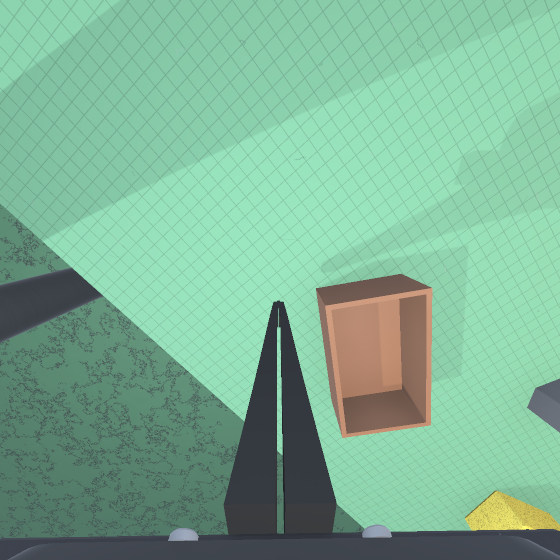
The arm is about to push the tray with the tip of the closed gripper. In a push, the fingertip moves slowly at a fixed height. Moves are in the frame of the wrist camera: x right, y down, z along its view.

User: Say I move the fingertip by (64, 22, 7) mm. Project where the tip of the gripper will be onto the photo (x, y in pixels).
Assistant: (361, 333)

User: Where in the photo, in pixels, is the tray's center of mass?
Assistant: (369, 351)

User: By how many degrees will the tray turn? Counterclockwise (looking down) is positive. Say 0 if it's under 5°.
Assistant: -17

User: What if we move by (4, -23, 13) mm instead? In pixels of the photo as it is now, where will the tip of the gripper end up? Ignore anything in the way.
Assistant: (284, 274)

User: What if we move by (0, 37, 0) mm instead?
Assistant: (278, 355)

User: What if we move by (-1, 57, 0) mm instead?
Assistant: (277, 383)

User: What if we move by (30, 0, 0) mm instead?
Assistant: (318, 305)

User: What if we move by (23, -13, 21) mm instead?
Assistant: (306, 286)

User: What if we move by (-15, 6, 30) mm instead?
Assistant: (261, 308)

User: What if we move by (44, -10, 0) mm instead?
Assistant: (339, 292)
